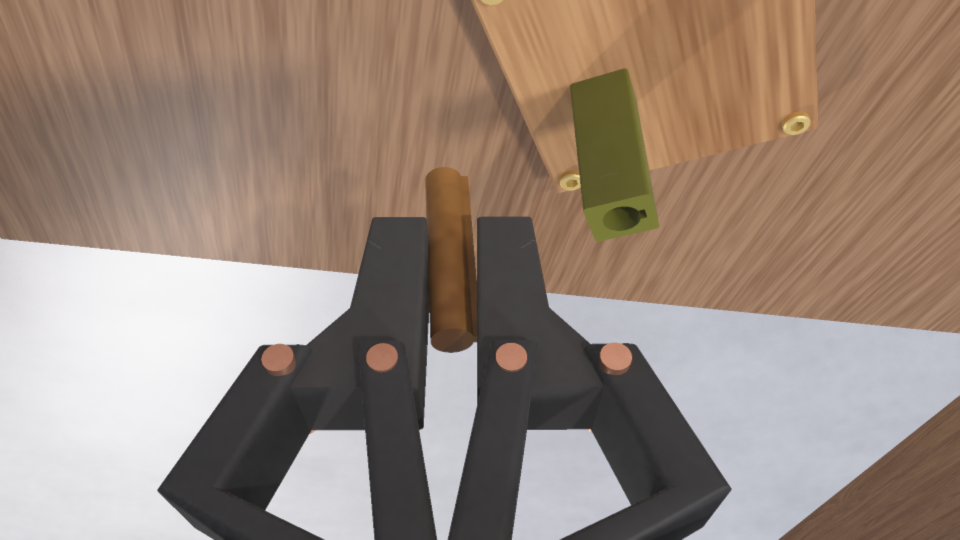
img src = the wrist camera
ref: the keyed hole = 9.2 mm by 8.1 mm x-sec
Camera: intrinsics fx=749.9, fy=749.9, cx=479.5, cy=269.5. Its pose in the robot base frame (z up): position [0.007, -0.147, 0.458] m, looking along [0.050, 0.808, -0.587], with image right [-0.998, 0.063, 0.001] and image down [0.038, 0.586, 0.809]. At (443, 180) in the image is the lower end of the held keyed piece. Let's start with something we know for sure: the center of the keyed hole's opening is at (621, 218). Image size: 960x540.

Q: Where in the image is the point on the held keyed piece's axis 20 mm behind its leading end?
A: (448, 261)
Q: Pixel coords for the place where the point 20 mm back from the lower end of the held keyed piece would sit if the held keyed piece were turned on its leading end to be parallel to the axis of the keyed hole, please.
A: (440, 264)
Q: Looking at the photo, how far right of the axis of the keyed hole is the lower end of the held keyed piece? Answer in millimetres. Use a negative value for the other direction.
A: -35
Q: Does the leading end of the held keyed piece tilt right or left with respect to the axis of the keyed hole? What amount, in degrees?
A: 4° left
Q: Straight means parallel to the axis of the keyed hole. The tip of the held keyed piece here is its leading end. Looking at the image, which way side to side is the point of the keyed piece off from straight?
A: Left
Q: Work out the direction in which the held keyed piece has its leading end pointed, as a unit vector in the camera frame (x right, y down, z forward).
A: [-0.07, -0.78, 0.62]
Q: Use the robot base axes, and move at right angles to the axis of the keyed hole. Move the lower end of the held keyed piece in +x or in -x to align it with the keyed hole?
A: -x
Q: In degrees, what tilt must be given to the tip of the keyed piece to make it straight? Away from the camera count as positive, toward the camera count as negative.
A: -2°
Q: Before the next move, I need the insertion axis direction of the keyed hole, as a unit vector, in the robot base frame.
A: [0.00, 0.00, -1.00]
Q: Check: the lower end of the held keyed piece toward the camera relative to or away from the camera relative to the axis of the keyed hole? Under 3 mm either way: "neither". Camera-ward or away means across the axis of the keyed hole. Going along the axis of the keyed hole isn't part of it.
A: toward
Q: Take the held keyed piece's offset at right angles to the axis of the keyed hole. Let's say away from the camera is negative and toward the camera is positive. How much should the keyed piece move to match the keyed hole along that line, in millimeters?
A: -20 mm
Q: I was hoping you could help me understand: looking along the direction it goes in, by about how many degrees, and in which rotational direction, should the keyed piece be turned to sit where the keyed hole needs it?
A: 21° counterclockwise
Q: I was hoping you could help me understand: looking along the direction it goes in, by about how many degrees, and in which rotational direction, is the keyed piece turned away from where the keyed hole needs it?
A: 21° clockwise
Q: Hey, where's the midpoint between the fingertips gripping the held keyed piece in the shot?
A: (453, 244)
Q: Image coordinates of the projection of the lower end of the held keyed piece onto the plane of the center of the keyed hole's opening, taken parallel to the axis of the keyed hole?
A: (444, 165)
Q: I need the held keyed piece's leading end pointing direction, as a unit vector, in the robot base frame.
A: [0.07, 0.04, -1.00]
